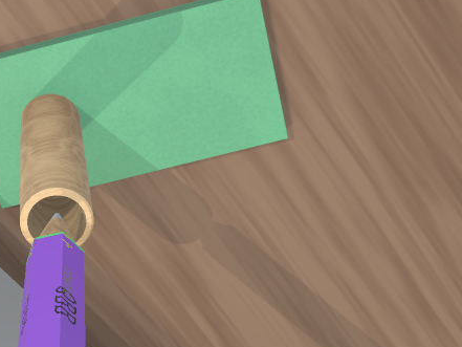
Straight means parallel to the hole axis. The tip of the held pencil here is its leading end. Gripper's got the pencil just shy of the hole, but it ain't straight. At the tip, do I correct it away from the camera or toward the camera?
Toward

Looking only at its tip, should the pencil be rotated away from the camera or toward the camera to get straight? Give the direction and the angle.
Toward the camera, 2°

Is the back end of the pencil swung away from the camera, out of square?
No

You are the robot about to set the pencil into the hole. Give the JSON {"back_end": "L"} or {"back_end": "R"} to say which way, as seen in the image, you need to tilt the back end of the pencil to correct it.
{"back_end": "R"}

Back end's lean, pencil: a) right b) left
b

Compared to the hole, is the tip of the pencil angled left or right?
Right.

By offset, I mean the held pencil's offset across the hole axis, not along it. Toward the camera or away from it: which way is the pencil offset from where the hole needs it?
Toward
